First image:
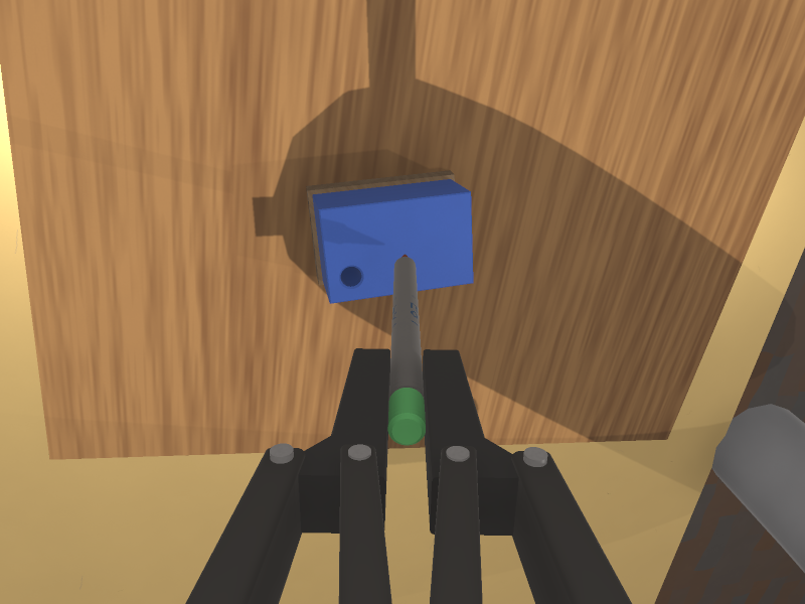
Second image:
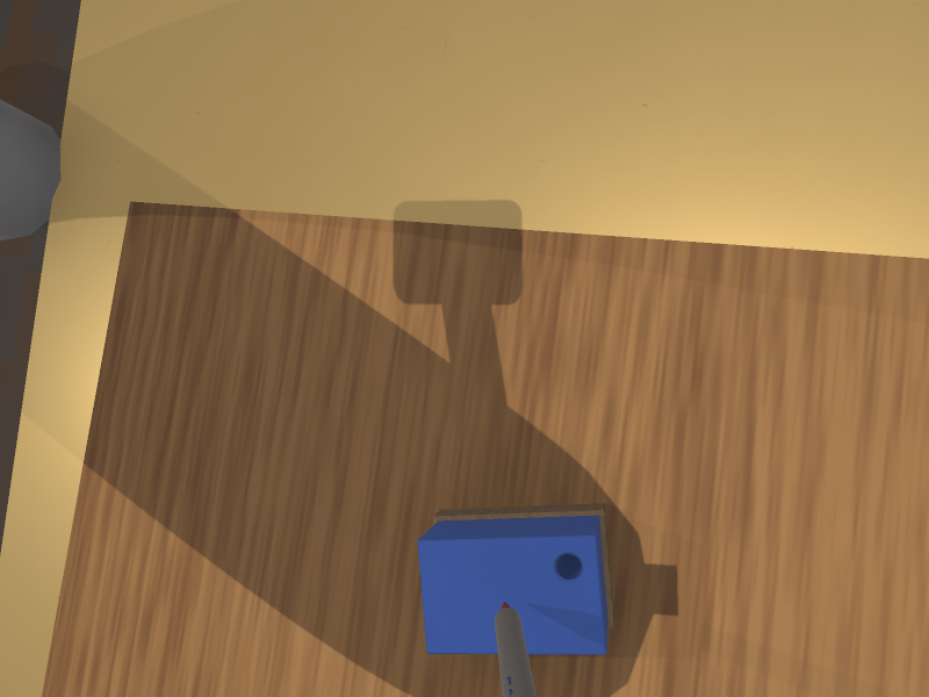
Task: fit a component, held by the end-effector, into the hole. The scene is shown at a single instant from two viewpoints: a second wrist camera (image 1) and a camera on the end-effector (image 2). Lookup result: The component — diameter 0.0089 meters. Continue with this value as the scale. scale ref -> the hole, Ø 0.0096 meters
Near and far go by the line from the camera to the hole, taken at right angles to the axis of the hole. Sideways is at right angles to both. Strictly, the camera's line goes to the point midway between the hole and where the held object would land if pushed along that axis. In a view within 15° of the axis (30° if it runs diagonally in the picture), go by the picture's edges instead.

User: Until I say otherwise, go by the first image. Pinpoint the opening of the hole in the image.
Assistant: x=351, y=277
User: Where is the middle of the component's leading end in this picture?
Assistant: x=404, y=254
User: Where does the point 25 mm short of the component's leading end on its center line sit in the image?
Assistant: x=405, y=273
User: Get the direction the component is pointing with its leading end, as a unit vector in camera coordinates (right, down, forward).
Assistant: [0.00, -0.36, 0.93]
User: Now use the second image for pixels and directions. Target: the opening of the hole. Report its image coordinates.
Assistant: x=568, y=567
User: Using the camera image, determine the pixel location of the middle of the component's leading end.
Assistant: x=504, y=603
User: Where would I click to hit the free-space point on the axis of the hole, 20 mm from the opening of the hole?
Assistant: x=564, y=584
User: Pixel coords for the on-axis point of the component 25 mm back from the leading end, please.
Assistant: x=508, y=629
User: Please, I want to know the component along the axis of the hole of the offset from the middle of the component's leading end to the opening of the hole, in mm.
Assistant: 8.5
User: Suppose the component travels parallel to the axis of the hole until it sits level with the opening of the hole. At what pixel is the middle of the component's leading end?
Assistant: x=508, y=595
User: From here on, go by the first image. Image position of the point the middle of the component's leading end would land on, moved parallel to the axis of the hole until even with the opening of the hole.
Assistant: x=400, y=249
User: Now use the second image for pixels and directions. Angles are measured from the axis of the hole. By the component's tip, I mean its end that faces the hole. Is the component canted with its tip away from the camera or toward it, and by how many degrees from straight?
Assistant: Tip away from the camera, 5°
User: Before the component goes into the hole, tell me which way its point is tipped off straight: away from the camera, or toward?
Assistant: Away
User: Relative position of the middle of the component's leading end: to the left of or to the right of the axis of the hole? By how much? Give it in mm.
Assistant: 17.3 mm left
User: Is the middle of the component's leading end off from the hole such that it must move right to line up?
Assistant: yes
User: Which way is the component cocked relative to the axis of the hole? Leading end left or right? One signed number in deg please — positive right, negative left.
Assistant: -12
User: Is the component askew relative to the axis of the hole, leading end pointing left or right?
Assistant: left
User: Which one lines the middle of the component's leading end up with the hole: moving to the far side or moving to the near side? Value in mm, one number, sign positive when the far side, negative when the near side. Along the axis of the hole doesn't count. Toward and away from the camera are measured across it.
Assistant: -18.9
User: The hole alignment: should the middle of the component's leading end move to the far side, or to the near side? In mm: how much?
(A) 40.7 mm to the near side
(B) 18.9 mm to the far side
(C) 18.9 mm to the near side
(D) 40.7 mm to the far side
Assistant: C
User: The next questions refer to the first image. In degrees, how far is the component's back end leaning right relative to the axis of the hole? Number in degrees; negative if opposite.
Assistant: -11
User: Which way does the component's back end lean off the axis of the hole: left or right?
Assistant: left
